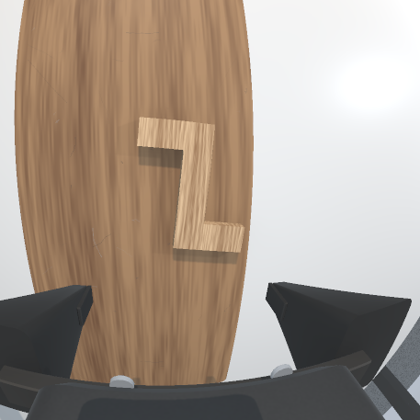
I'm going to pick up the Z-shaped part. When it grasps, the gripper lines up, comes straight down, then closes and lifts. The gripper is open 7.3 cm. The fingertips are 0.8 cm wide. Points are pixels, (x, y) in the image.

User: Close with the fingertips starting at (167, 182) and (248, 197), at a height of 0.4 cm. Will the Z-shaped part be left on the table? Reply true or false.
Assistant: false
